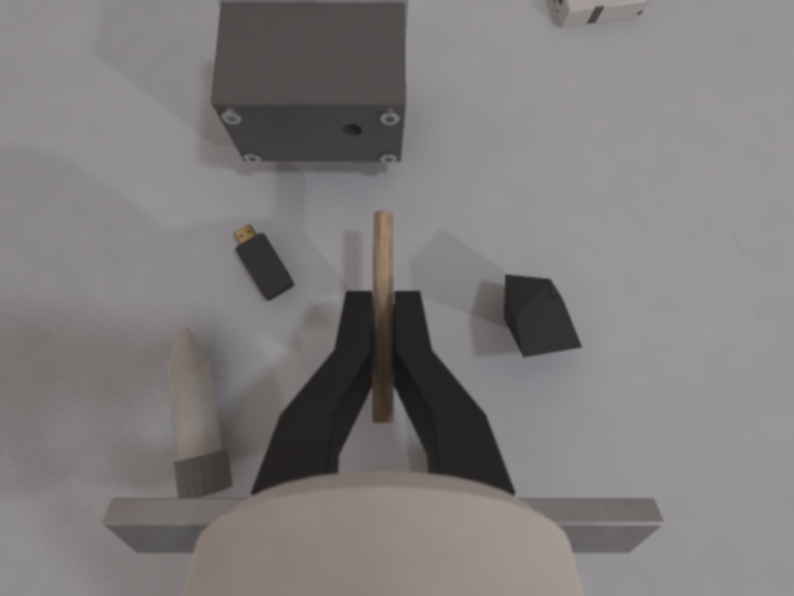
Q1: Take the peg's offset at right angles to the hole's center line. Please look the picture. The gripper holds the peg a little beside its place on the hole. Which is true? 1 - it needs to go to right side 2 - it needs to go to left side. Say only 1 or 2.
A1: 2

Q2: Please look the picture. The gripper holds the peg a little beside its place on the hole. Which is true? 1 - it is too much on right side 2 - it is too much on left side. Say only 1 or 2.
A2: 1

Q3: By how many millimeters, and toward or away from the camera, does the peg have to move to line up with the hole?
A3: 6.7 mm toward the camera.

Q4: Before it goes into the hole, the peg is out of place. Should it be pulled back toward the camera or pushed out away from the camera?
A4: Pulled back

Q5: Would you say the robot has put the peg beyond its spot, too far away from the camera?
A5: Yes
